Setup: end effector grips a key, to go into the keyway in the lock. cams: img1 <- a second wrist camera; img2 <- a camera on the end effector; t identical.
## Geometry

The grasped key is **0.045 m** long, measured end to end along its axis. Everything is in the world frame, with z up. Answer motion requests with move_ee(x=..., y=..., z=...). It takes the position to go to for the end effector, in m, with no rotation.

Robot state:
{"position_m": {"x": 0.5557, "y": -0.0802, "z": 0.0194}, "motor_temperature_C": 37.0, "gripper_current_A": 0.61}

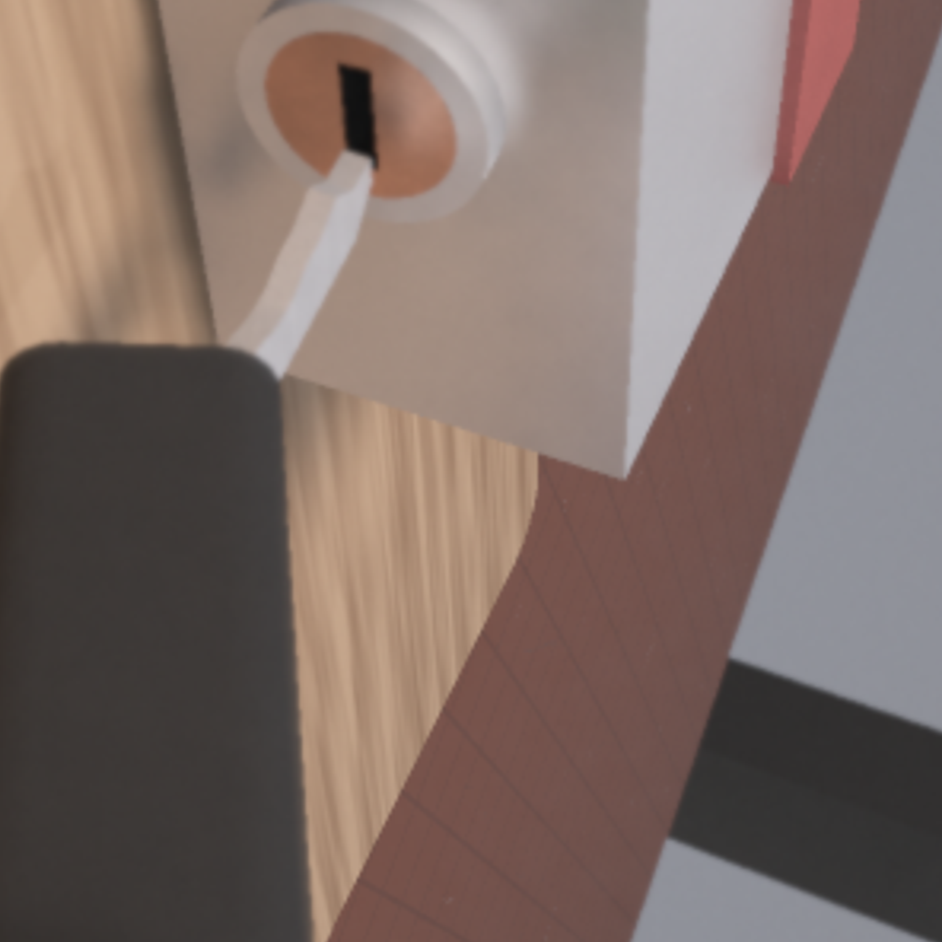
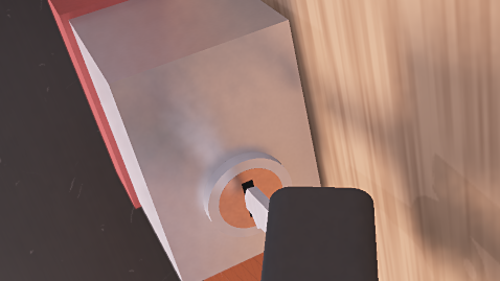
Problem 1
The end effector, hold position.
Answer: move_ee(x=0.5557, y=-0.0802, z=0.0194)

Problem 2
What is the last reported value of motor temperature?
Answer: 37.0 C
